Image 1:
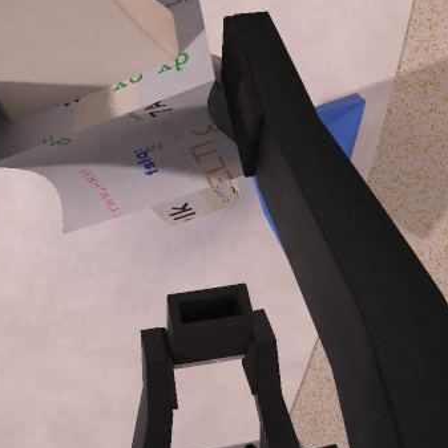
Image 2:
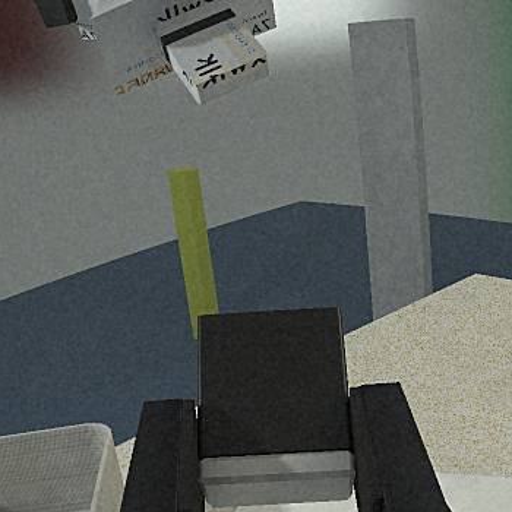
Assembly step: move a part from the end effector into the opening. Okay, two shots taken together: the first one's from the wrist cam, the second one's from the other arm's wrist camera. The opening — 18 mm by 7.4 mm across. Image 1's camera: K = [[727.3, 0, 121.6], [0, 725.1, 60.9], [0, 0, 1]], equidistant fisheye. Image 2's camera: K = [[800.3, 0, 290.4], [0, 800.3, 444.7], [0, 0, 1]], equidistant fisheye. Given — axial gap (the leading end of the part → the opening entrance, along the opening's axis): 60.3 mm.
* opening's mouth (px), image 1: (210, 308)
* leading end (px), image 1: (203, 202)
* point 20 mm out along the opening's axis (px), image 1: (214, 275)
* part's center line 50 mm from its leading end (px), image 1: (88, 68)
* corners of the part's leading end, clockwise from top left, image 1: (168, 202), (235, 179), (240, 203), (170, 225)
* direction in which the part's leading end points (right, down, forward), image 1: [0.46, 0.59, 0.66]
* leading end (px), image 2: (233, 79)
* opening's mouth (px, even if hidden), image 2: (270, 330)
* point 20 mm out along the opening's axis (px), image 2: (266, 236)
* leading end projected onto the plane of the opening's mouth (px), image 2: (238, 324)
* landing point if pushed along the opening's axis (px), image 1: (194, 319)
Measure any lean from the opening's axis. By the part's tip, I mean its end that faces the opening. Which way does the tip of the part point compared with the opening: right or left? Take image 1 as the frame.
Right
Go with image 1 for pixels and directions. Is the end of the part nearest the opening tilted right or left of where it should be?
right
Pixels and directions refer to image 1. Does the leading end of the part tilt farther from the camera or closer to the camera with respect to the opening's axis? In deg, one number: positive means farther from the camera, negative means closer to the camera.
8
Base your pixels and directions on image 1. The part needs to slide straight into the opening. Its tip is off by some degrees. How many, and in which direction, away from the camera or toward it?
8 degrees, away from the camera.
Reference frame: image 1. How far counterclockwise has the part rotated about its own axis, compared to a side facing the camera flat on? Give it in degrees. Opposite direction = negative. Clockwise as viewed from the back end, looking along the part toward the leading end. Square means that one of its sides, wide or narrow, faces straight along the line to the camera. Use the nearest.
-27
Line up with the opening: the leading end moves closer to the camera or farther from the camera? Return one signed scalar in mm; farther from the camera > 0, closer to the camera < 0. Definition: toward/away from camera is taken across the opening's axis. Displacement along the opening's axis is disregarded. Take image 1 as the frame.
4.1
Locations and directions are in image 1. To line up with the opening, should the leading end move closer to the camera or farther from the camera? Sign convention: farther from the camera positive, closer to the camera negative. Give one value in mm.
4.1
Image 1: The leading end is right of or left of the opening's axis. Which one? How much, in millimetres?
left, 4.3 mm
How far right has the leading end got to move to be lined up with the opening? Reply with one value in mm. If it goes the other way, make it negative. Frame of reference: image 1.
4.3
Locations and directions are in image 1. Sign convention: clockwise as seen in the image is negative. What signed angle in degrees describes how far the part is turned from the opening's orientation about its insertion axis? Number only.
-4
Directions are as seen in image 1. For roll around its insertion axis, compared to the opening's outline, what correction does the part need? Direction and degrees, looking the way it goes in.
Counterclockwise 4°
